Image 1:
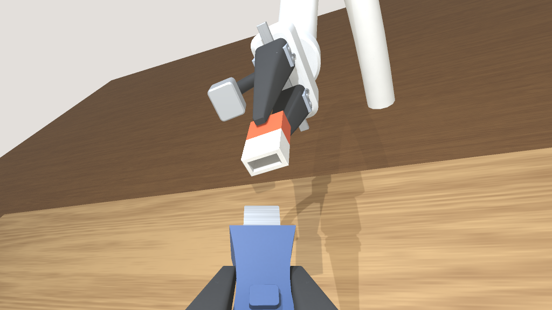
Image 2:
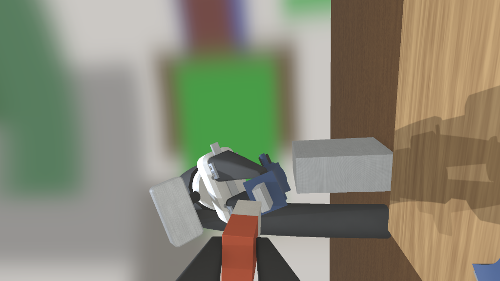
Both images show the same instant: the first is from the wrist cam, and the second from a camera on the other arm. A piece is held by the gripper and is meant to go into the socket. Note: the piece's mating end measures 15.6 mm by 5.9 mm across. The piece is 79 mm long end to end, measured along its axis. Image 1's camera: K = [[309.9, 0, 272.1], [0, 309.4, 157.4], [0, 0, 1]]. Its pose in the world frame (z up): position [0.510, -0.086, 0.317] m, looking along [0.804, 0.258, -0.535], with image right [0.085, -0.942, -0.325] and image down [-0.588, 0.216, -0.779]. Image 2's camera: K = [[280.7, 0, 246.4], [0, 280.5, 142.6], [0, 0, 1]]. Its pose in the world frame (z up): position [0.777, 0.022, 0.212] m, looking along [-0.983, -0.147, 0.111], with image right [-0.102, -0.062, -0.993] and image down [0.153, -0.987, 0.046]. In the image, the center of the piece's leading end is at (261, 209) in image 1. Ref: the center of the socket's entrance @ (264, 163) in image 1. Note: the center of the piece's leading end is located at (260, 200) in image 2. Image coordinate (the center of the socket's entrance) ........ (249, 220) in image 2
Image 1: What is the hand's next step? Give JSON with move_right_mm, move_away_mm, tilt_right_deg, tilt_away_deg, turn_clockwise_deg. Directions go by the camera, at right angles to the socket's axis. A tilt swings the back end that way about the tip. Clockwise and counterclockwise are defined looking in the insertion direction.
{"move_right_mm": -1.8, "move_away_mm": -3.3, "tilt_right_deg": -7, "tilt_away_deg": -1, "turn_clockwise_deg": -27}
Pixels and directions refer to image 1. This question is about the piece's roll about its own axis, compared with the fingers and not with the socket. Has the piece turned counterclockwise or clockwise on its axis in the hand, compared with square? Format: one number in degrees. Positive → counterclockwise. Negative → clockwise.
-1
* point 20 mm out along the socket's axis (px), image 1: (260, 189)
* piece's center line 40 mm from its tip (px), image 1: (262, 295)
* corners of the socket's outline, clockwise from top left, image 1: (247, 162), (276, 153), (282, 163), (253, 172)
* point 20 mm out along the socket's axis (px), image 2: (253, 206)
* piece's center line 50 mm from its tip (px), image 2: (270, 184)
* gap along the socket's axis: 30 mm
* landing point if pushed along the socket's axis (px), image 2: (256, 220)
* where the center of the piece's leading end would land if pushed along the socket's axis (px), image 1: (267, 168)
